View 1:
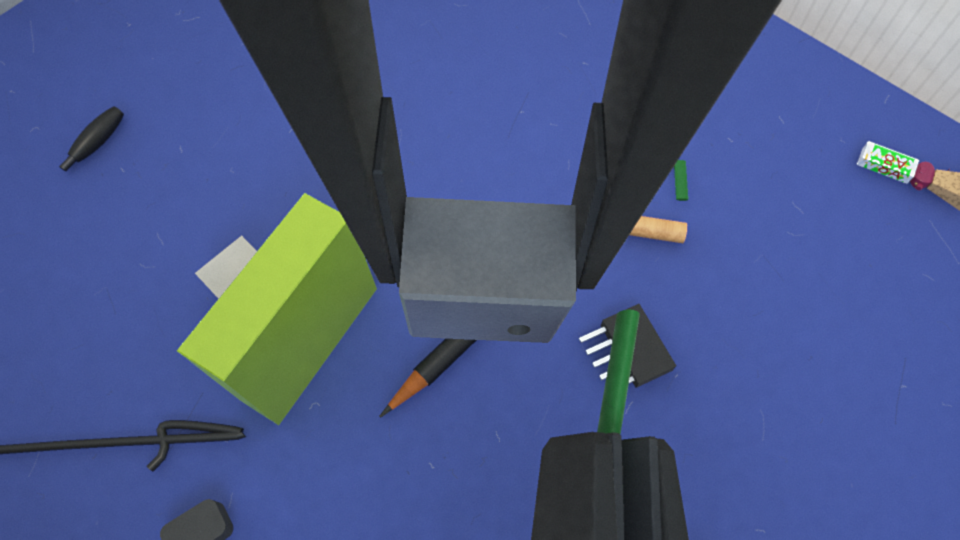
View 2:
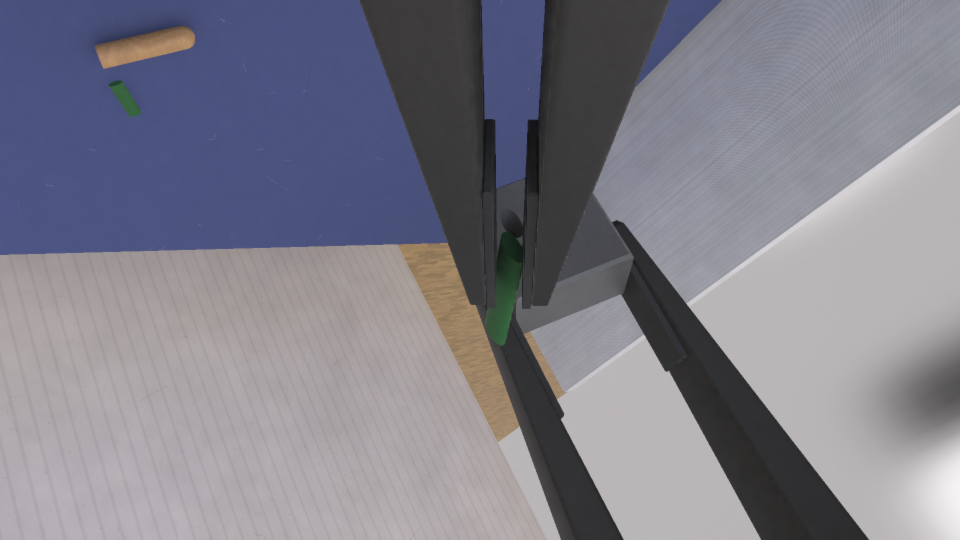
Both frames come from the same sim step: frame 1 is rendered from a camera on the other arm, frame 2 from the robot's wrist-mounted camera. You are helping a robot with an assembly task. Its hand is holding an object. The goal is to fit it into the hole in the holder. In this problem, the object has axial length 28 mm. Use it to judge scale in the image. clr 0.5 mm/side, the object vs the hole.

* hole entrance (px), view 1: (518, 330)
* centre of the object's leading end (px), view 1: (628, 314)
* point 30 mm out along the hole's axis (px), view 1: (515, 492)
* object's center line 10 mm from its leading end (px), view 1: (617, 376)
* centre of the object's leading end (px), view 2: (495, 330)
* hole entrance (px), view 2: (511, 223)
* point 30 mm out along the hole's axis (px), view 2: (512, 139)
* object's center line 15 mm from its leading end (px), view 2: (503, 289)
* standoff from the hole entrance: 3 mm
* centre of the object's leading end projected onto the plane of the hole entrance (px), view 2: (495, 335)
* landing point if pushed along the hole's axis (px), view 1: (627, 299)
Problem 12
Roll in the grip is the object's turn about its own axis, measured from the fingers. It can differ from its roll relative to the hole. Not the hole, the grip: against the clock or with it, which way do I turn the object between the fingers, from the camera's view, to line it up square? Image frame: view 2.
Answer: with
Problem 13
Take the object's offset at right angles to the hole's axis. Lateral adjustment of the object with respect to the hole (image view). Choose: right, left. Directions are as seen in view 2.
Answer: Right
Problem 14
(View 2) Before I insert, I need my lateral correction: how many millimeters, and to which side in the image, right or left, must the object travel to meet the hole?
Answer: 4 mm, right
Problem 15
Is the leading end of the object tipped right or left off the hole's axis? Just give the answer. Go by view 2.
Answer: left
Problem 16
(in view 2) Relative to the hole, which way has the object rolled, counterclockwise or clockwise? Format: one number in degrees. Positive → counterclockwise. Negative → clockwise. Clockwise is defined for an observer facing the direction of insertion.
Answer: 0
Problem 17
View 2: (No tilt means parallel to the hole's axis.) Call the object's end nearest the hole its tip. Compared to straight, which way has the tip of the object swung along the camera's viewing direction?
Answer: Toward the camera
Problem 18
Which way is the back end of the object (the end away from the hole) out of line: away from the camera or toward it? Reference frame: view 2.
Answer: Away from the camera
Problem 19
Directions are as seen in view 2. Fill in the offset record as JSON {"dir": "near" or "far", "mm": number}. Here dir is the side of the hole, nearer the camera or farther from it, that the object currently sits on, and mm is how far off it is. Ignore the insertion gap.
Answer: {"dir": "near", "mm": 29}
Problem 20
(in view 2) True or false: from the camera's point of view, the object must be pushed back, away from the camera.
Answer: True
